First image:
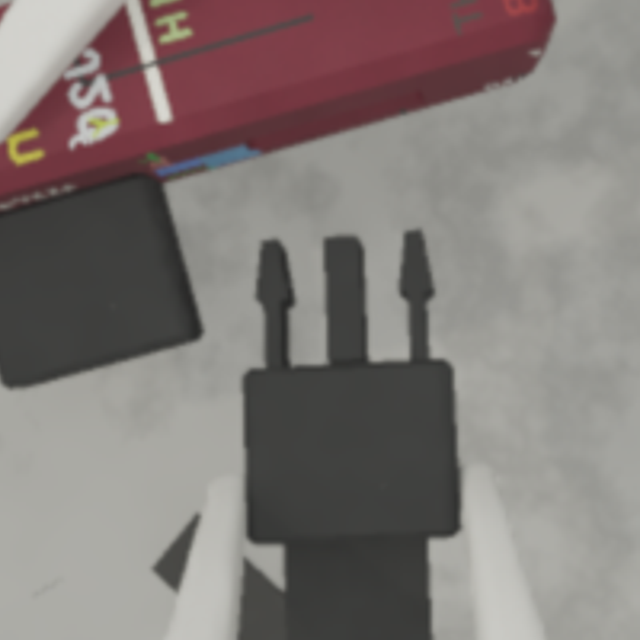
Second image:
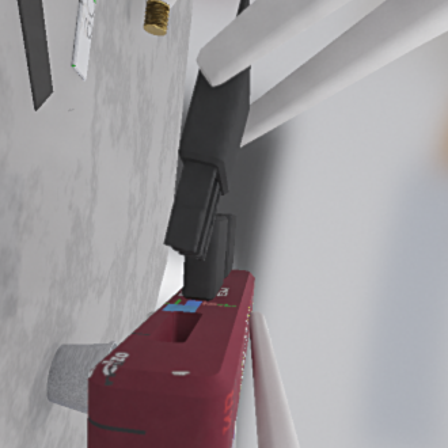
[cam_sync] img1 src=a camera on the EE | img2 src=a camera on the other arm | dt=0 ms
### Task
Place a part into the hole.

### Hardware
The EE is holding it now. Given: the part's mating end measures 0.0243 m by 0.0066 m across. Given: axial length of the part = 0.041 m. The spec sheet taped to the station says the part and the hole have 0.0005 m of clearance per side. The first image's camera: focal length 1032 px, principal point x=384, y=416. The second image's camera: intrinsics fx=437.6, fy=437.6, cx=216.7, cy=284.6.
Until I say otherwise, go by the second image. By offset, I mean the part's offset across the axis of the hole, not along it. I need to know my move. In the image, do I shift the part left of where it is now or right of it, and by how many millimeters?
Left of it, 0.8 mm
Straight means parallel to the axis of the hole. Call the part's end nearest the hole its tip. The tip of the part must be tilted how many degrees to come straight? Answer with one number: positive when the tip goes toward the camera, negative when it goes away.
-10°
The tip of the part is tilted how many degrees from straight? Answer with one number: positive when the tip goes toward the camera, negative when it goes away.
+10°
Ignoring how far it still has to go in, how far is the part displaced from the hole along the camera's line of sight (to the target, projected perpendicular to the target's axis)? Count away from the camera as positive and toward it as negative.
+2.9 mm
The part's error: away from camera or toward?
Away from the camera.
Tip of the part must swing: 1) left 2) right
2
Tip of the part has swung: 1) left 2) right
1
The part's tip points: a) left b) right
a
